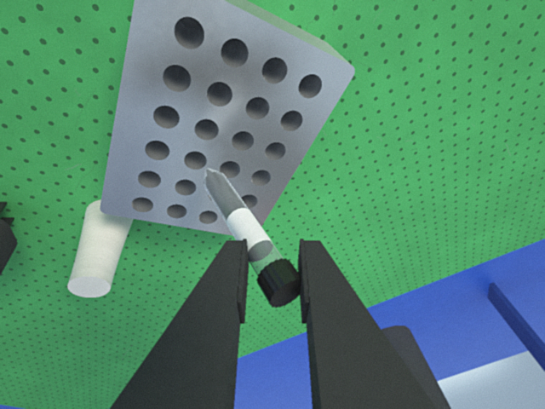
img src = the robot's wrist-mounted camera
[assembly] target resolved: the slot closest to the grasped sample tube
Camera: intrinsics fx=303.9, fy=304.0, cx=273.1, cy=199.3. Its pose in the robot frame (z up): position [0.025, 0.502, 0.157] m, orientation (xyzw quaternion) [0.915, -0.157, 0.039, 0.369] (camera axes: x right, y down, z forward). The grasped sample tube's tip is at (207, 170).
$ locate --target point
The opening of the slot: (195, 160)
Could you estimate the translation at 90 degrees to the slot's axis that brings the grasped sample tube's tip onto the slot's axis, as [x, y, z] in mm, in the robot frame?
[-5.8, -0.2, 0.0]
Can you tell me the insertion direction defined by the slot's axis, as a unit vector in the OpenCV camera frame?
[-0.19, -0.66, 0.72]
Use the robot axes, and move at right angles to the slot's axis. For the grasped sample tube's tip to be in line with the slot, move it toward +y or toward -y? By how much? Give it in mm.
-y, 0.2 mm
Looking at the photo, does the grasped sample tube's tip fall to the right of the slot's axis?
yes
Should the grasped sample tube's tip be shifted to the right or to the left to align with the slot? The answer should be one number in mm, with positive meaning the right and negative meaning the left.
-5.3
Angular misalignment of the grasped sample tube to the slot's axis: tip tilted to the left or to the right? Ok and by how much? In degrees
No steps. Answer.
left, 17.9 degrees
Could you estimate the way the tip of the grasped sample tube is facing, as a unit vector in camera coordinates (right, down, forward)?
[-0.48, -0.59, 0.65]
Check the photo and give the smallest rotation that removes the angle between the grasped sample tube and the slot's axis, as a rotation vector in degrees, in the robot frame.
[-4, -18, 0]
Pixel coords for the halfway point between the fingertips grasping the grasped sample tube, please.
(273, 251)
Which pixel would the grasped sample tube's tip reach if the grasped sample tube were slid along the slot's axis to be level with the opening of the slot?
(206, 156)
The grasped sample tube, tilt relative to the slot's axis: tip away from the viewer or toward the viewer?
away
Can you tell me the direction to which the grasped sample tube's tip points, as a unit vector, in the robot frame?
[-0.30, 0.08, -0.95]
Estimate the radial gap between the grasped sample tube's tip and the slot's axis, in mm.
5.8 mm
